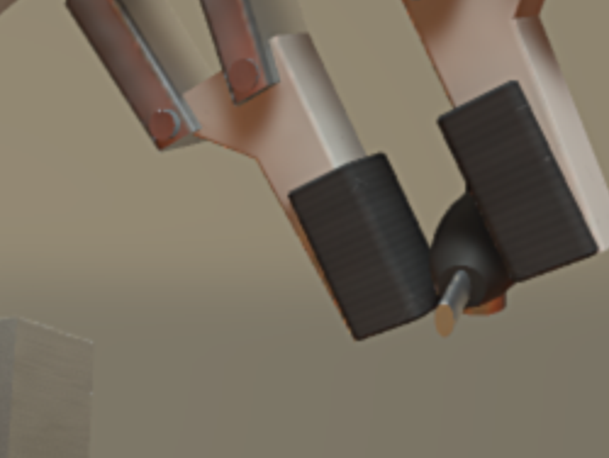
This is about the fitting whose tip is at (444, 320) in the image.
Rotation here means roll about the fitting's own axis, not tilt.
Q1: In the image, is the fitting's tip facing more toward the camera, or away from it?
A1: toward
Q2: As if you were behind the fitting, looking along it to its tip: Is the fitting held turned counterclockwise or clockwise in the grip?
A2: counterclockwise
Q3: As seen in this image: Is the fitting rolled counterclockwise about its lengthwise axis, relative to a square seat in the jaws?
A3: no
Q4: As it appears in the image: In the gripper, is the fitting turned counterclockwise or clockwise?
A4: clockwise
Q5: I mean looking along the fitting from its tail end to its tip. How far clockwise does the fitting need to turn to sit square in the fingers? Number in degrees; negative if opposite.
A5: 27
